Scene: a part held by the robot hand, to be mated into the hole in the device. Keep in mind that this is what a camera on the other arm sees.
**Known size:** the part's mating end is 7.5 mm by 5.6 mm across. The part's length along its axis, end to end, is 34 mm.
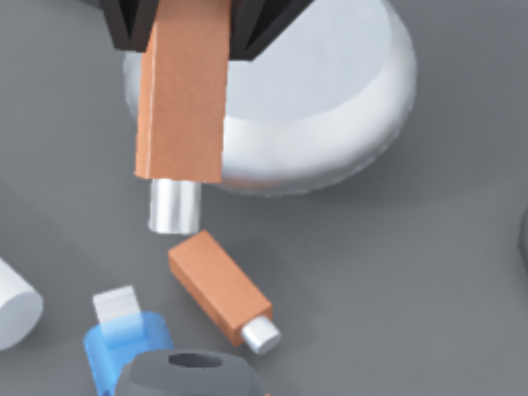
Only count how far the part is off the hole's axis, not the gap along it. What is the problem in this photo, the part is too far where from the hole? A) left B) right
A
